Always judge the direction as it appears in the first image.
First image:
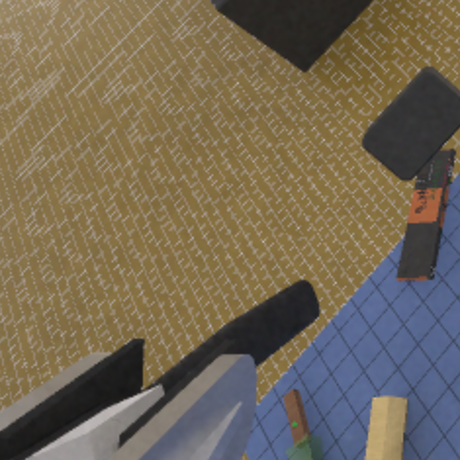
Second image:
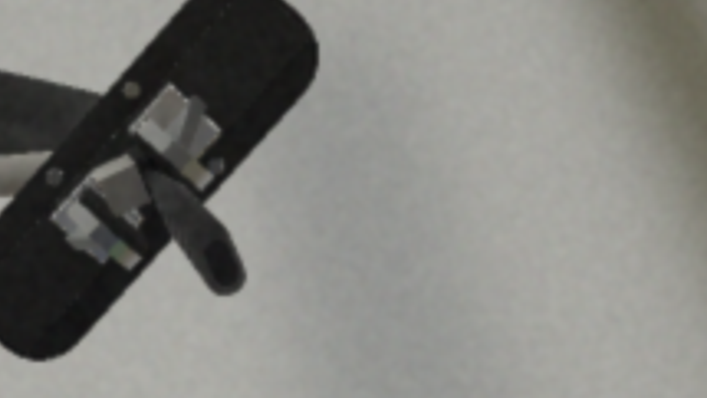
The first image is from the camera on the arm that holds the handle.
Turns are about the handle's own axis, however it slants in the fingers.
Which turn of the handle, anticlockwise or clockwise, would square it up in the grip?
Clockwise

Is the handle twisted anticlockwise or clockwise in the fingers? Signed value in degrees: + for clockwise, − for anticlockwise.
-23.5
